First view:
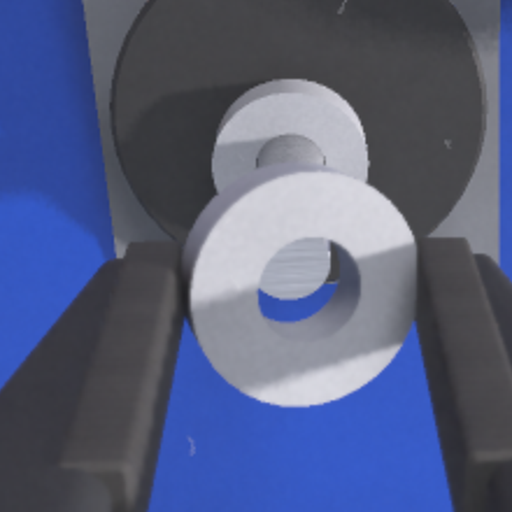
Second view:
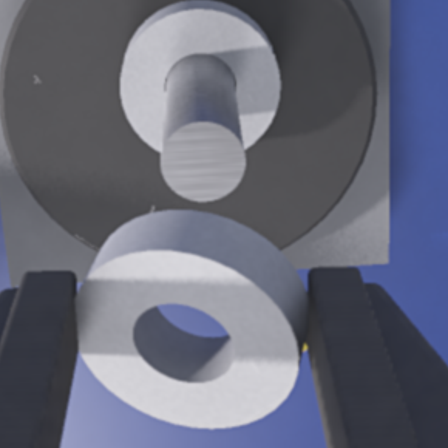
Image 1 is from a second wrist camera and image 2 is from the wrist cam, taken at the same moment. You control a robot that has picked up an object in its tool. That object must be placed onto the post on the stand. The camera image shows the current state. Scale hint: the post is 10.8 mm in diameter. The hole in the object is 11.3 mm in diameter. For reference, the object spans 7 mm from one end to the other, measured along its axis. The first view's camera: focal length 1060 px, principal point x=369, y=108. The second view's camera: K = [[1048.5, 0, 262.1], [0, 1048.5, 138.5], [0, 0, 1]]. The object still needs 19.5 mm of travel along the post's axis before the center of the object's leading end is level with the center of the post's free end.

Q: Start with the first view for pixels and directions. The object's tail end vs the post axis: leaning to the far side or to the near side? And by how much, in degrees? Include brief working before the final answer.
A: Leading end at x=291, y=272
10 mm back along its center line: x=317, y=296
If it were straight, that would be at x=291, y=319
The difference has a component of 19.8 px to the near side
At about 8.63 px/mm, that's 19.8 / 8.63 = 2.3 mm
Its tail end leans asin(2.3 / 10) = 13° that way, so its leading end points to the far side
Answer: Near side, 13°
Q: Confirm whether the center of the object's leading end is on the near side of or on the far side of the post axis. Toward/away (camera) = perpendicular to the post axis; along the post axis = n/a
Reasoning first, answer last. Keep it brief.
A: The first view: leading end at x=291, y=272, post at x=289, y=263
The second view: leading end at x=201, y=299, post at x=203, y=162
Let g be the gap along the axis, d the offset away from the first view's camera, and s the offset to the right in the first view
s ≈ 0.3 mm
In the first view it looks 1.1 mm out along the axis: 0.46 g + 0.89 d = 1.1
In the second view it looks 15.3 mm out along the axis: 0.35 g - 0.93 d - 0.04 s = 15.3
Solving: g = 19.8 mm, d = -9.0 mm
Answer: Near side
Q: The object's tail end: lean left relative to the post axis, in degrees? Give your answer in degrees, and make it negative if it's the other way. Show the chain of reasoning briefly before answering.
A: Leading end at x=291, y=272
10 mm back along its center line: x=317, y=296
If it were straight, that would be at x=291, y=319
The difference has a component of 26.0 px right
At about 9.82 px/mm, that's 26.0 / 9.82 = 2.6 mm
Its tail end leans asin(2.6 / 10) = 15° that way, so its leading end points left
Answer: -15
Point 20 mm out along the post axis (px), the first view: x=288, y=346
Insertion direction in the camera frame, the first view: [-0.07, -0.33, 0.94]
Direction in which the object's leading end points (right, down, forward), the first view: [-0.33, -0.10, 0.94]
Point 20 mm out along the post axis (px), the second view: x=205, y=227
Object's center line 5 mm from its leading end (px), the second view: x=189, y=329
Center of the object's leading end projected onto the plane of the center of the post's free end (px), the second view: x=199, y=227
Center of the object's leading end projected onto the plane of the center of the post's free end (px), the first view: x=292, y=199
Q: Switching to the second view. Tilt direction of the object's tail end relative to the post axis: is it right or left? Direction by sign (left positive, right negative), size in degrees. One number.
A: +16
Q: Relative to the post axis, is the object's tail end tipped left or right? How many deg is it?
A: Left, 16°
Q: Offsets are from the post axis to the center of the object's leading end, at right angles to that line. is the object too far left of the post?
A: yes
